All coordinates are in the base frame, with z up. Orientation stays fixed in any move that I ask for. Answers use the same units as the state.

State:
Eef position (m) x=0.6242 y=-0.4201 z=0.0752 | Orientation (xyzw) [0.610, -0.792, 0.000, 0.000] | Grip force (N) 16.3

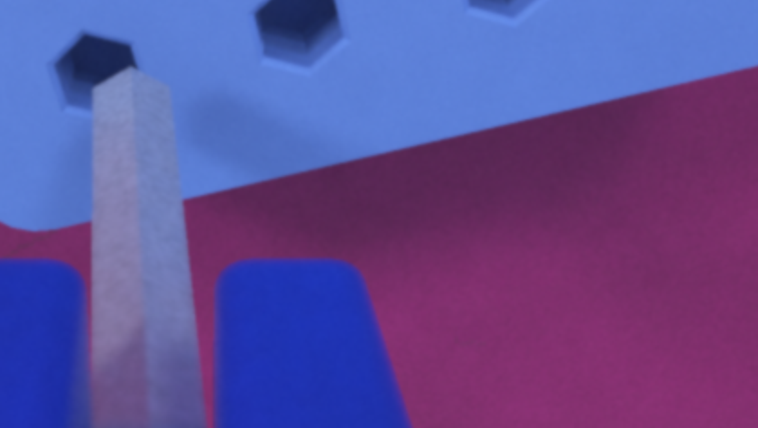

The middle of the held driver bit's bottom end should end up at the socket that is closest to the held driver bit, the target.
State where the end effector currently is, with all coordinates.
x=0.6242 y=-0.4201 z=0.0752
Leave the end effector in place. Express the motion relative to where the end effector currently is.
x=0.0000 y=0.0000 z=0.0000
